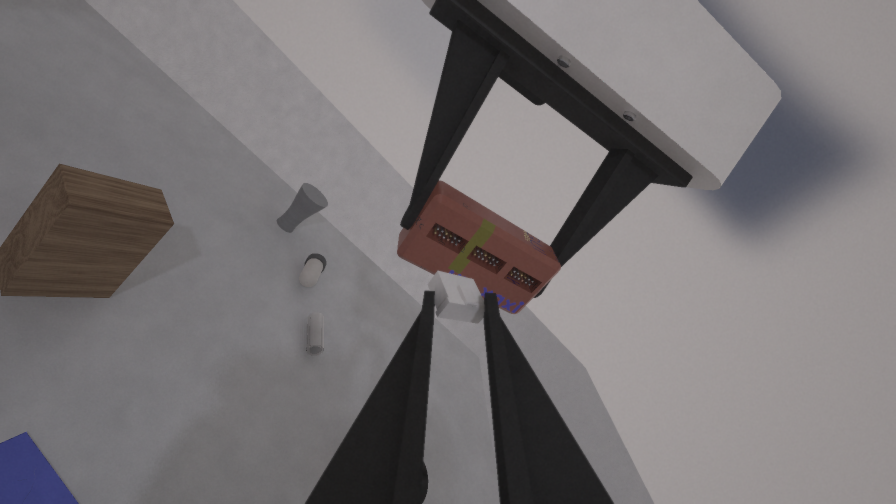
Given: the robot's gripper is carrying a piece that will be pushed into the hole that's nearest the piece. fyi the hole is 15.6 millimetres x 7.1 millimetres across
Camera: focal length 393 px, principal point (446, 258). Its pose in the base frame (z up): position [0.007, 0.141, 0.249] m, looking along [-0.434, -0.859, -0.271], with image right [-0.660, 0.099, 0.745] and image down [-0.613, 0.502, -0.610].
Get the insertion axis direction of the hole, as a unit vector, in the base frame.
[0.00, -1.00, 0.08]

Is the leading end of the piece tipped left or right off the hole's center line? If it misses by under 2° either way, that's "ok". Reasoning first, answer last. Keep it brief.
Leading end at (450, 281)
10 mm back along its center line: (460, 303)
If it were straight, that would be at (452, 300)
The difference has a component of 7.8 px right
At about 3.17 px/mm, that's 7.8 / 3.17 = 2.5 mm
Its rear end leans asin(2.5 / 10) = 14° that way, so its leading end points left
Final answer: Left

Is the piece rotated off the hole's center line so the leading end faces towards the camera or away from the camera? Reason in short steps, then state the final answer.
Leading end at (450, 281)
10 mm back along its center line: (460, 303)
If it were straight, that would be at (452, 300)
The difference has a component of 5.2 px away from the camera
At about 2.46 px/mm, that's 5.2 / 2.46 = 2.1 mm
Its rear end leans asin(2.1 / 10) = 12° that way, so its leading end points towards the camera
Final answer: Towards

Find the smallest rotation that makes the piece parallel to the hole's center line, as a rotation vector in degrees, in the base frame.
[-4, -1, -18]

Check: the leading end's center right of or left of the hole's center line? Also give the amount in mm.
Left, 0.2 mm

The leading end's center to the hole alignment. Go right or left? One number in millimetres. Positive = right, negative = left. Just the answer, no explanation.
0.2

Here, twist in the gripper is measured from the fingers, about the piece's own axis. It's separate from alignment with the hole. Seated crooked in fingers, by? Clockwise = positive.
+32°

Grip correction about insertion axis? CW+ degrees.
-32°

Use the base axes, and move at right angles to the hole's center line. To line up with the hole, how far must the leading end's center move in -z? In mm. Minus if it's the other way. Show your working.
Move right ≈ 0.2 mm, along [-0.60, 0.06, 0.79]
Move away from the camera ≈ 0.1 mm, along [-0.80, -0.05, -0.60]
z: 0.2 × 0.79 + 0.1 × -0.6 = 0.1 mm
Final answer: -0.1
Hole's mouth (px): (447, 238)
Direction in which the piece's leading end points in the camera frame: [-0.30, -0.67, 0.68]
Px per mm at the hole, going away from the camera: 2.2
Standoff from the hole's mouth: 28.1 mm
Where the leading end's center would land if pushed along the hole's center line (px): (447, 238)
